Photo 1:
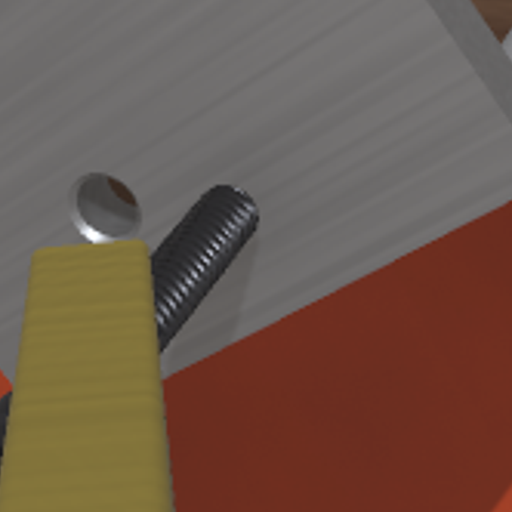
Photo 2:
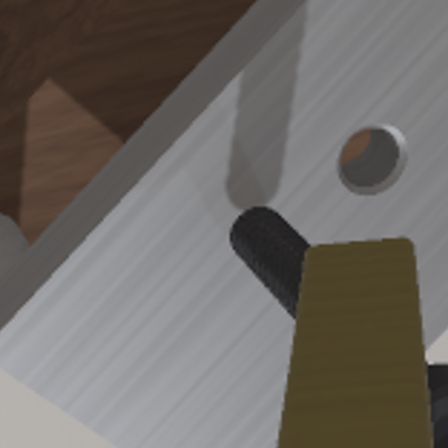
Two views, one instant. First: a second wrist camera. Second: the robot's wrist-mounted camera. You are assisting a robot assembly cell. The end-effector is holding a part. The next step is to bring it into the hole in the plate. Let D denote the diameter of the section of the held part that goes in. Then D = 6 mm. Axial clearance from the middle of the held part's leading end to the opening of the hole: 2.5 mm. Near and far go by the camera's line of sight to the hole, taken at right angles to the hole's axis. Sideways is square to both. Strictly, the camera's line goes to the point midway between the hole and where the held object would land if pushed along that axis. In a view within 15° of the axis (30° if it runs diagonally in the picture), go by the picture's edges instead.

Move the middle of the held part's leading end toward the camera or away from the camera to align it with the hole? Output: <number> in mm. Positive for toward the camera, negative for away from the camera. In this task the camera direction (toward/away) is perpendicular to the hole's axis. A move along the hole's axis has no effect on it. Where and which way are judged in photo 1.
-12
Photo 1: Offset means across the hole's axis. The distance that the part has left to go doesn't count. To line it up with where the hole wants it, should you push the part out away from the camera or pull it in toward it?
Push out
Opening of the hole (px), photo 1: [104, 210]
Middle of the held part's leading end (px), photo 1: [229, 211]
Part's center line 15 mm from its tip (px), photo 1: [166, 290]
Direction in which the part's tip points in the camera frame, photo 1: [0.40, -0.50, 0.77]
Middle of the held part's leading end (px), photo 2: [256, 232]
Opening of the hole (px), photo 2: [372, 159]
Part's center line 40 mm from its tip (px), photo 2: [440, 427]
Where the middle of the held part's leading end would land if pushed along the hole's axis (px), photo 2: [247, 222]
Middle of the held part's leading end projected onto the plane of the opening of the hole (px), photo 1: [239, 200]
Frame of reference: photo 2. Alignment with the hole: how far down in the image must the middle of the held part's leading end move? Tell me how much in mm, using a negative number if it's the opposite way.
-13
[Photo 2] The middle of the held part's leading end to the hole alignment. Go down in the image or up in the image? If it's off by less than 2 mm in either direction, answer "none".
Up
